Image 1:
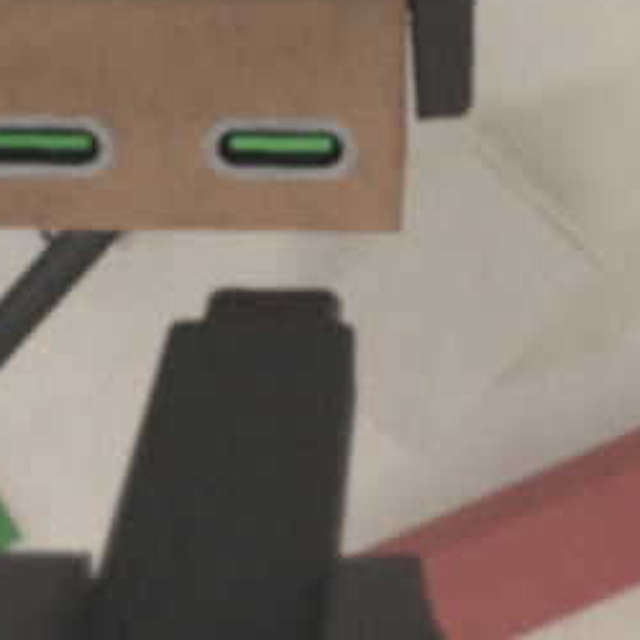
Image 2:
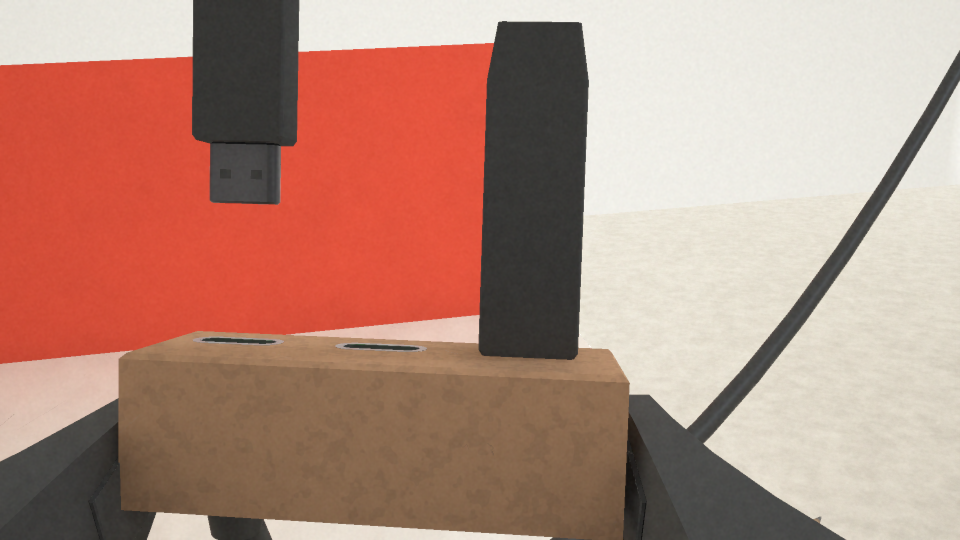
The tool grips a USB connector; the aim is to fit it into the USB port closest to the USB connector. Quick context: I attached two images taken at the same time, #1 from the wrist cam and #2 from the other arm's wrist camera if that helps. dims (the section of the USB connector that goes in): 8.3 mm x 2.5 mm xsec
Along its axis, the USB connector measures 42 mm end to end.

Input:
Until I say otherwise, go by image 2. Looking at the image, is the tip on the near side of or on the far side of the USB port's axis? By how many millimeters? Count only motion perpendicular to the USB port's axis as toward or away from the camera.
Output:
far side, 3.7 mm

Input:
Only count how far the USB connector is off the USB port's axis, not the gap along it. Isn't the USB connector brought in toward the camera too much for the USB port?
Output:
No

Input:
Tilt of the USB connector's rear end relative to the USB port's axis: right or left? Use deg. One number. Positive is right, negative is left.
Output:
0
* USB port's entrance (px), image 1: [280, 148]
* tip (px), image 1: [274, 304]
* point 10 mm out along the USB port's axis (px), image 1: [266, 211]
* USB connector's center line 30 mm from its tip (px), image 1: [216, 606]
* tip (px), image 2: [244, 203]
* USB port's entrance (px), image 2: [238, 341]
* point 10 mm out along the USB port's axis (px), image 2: [239, 252]
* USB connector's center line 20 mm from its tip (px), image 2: [247, 29]
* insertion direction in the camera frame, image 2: [-0.03, 1.00, 0.06]
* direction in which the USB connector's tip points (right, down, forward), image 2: [-0.03, 1.00, 0.06]
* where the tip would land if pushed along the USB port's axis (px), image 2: [243, 336]
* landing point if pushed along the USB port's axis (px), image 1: [295, 197]
